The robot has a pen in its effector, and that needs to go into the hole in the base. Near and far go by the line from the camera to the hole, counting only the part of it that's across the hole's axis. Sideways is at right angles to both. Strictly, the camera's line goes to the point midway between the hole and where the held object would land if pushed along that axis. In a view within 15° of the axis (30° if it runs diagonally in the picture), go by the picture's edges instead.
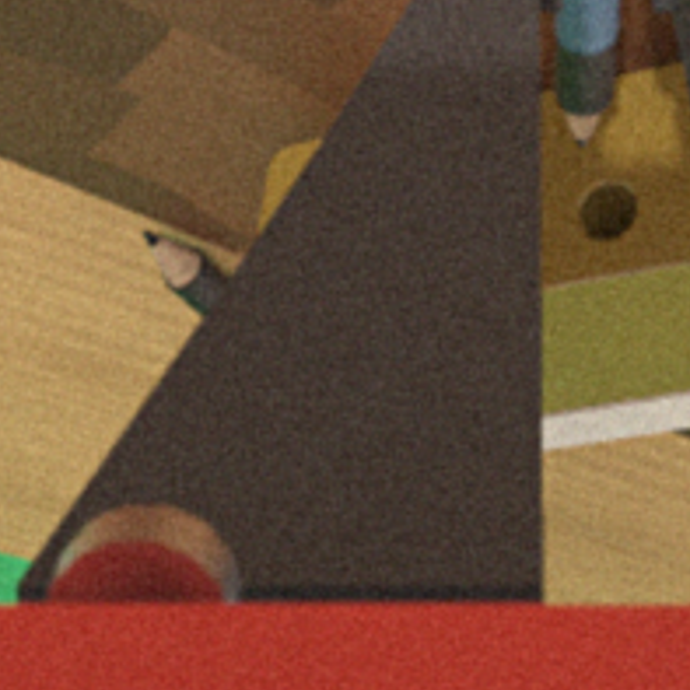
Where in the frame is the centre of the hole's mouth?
[606, 210]
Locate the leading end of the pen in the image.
[581, 145]
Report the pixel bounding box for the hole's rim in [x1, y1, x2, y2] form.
[578, 181, 636, 239]
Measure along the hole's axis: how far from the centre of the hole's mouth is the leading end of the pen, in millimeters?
11.3 mm
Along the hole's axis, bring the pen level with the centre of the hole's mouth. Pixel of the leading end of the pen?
[606, 188]
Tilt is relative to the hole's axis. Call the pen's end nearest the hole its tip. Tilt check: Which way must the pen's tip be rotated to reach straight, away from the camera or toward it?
The tip must be rotated 10° toward the camera.
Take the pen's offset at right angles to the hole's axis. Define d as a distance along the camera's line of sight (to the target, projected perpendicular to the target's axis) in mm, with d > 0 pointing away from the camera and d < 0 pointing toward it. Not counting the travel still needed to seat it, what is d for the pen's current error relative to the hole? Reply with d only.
3.1
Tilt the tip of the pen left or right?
Right
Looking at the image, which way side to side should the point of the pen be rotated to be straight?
Right
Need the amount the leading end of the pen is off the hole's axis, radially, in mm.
3.4 mm
